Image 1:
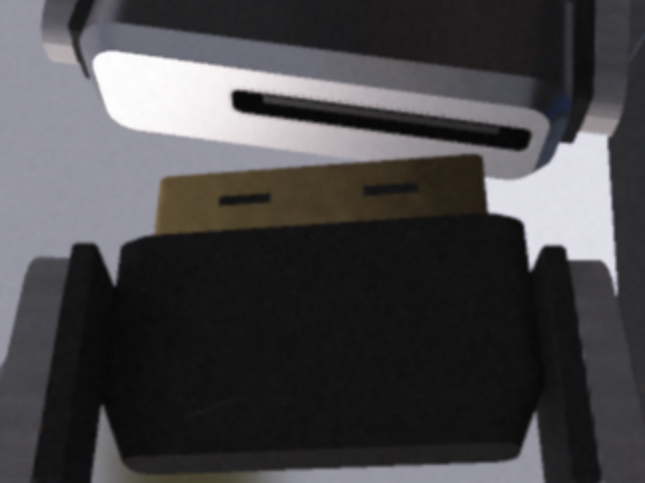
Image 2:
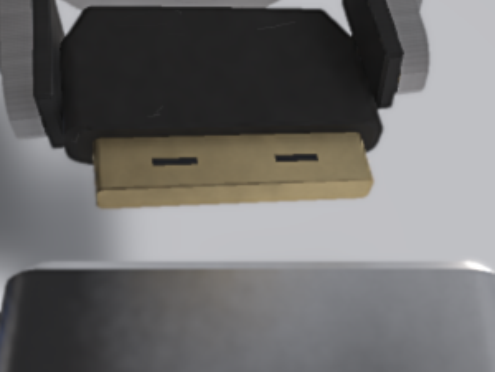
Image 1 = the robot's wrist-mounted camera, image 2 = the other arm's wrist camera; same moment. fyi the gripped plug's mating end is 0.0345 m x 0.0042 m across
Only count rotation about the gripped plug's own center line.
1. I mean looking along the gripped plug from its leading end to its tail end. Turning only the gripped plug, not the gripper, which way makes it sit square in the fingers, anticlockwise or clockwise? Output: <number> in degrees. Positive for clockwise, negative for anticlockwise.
-8
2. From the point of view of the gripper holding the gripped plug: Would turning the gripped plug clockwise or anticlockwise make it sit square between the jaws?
clockwise
